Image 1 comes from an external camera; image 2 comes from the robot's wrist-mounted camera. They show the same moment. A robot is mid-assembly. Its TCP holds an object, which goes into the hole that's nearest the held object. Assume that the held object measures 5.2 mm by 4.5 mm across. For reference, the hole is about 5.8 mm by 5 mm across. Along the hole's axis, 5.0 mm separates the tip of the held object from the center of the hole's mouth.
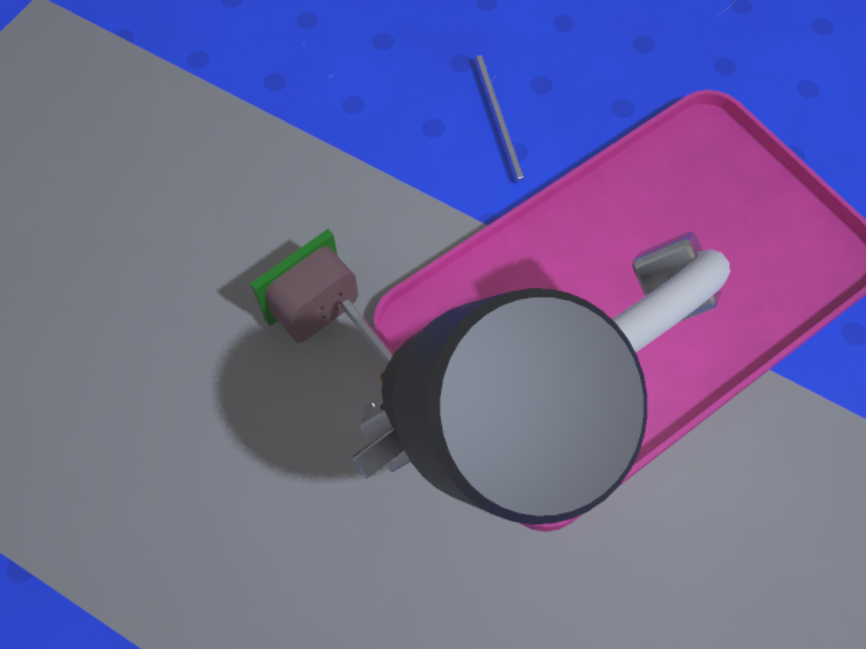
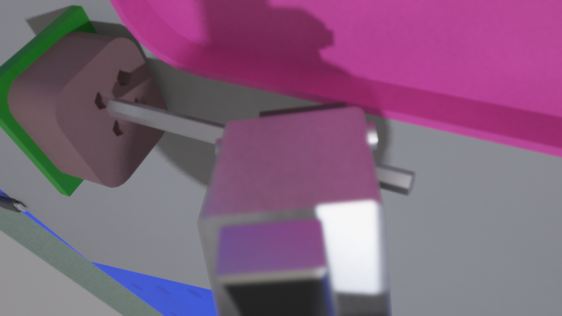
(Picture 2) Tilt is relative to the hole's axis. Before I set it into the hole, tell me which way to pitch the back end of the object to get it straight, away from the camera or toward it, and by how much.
Toward the camera by 2°

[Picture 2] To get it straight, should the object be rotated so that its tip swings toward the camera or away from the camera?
Away from the camera

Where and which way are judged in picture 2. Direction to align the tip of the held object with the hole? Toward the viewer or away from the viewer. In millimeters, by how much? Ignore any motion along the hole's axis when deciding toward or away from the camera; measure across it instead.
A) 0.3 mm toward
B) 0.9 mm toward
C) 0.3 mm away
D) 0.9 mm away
D

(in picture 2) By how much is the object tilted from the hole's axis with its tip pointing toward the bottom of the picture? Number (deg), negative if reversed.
-2

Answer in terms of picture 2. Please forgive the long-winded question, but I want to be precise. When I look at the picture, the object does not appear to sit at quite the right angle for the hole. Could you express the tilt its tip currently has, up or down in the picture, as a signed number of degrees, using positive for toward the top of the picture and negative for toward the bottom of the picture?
+2°
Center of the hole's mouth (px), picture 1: (338, 296)
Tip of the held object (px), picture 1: (344, 302)
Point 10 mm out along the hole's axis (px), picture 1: (351, 311)
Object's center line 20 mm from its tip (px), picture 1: (370, 334)
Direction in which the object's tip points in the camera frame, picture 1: [-0.61, -0.72, 0.32]
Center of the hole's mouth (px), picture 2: (102, 100)
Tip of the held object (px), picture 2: (112, 106)
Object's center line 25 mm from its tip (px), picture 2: (187, 125)
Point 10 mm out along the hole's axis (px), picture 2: (129, 105)
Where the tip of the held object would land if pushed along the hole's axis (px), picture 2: (99, 103)
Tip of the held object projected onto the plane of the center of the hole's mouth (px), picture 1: (337, 295)

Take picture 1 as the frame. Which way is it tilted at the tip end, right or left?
right

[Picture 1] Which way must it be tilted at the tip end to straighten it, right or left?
left
